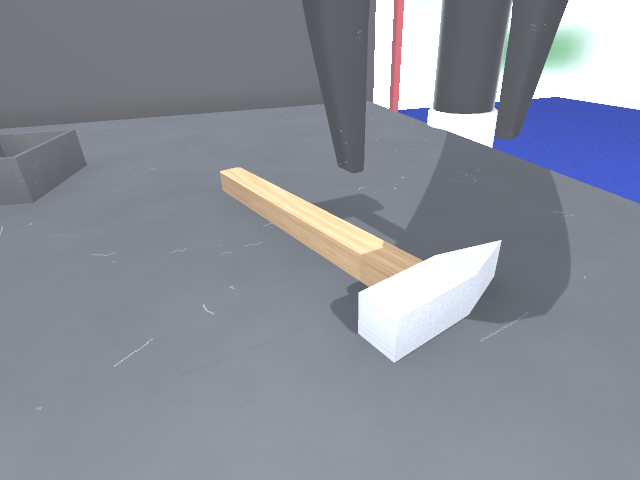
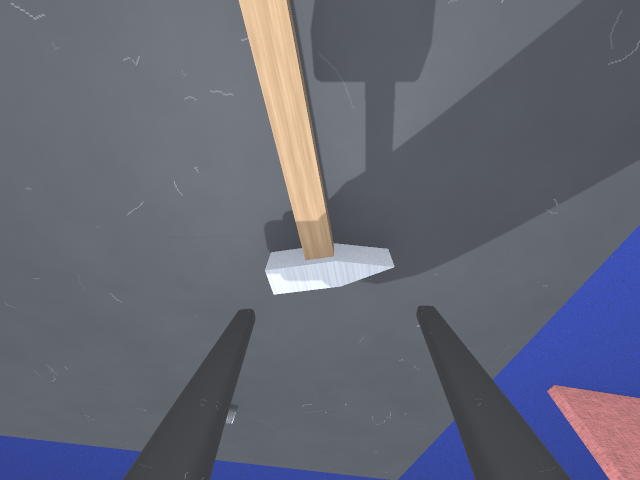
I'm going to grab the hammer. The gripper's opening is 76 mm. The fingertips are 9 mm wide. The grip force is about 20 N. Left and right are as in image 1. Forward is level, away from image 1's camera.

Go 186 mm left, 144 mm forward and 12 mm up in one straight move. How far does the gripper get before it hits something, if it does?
All the way
